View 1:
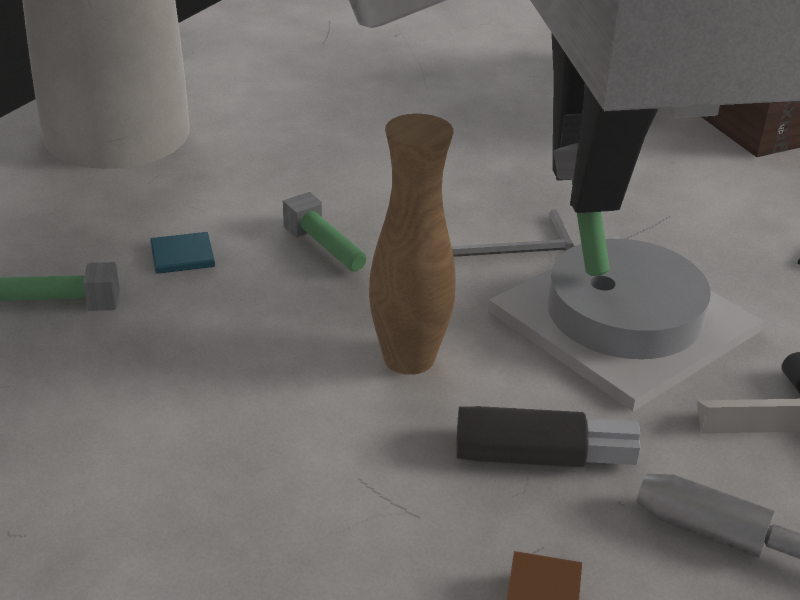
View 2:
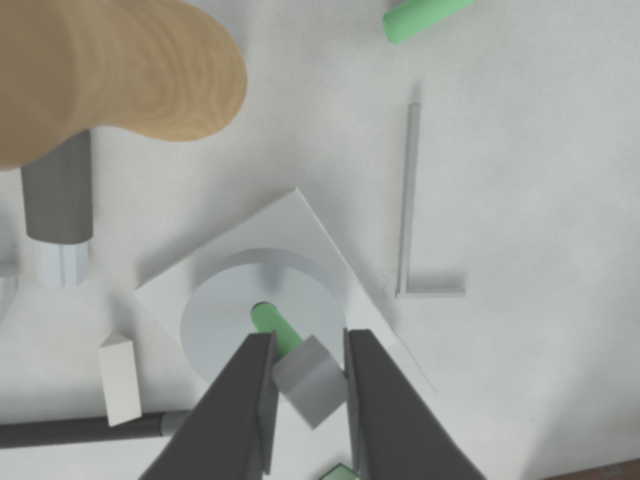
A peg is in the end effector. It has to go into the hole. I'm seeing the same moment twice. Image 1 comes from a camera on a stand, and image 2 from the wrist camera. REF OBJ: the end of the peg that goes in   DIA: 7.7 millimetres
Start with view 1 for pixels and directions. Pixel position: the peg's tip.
(598, 273)
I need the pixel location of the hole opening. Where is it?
(602, 283)
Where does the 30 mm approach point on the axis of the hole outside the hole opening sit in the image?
(615, 204)
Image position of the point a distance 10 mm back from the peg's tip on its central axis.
(593, 243)
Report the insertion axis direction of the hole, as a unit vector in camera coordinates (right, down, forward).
[-0.03, 0.80, 0.60]
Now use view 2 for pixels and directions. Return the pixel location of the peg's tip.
(263, 314)
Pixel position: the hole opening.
(264, 313)
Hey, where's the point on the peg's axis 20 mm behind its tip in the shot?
(285, 344)
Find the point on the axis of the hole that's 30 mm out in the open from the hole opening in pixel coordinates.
(248, 386)
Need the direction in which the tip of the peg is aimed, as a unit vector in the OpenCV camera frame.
[-0.40, -0.17, 0.90]
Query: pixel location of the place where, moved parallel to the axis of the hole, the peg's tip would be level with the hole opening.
(264, 307)
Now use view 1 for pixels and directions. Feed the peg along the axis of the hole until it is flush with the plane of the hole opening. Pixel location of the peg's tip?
(596, 282)
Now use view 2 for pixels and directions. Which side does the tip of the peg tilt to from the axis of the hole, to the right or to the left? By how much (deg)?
19.5 degrees left
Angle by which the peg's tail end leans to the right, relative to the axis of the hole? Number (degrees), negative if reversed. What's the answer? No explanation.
19.5
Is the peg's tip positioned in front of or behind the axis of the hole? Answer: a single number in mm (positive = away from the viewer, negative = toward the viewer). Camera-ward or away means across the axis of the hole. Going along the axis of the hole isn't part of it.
-2.0
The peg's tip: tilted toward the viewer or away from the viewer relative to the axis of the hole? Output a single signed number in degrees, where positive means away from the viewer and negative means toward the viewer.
15.6
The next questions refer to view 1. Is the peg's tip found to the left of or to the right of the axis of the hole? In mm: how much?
2.0 mm left
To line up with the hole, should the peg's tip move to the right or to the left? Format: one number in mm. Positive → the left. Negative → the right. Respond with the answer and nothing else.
-2.0
